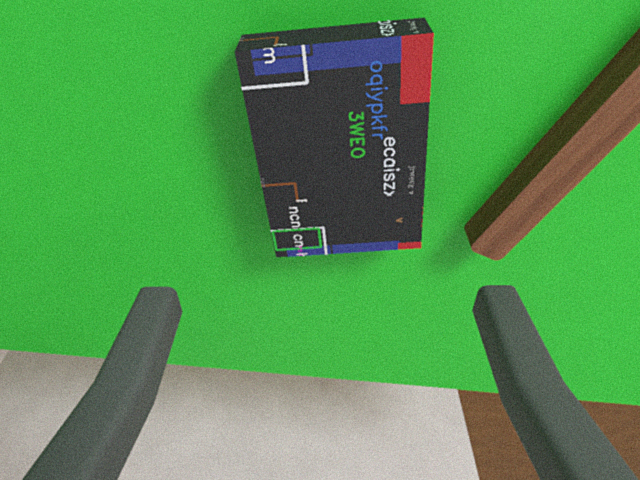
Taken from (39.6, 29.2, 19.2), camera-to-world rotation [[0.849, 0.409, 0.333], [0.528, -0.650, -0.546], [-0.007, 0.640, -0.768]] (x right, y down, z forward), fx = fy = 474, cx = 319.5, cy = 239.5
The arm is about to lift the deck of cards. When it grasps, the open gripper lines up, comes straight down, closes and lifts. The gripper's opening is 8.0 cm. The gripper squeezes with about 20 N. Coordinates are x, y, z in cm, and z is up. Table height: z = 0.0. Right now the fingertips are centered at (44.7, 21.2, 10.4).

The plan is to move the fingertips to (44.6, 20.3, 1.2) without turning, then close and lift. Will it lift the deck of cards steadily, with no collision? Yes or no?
No
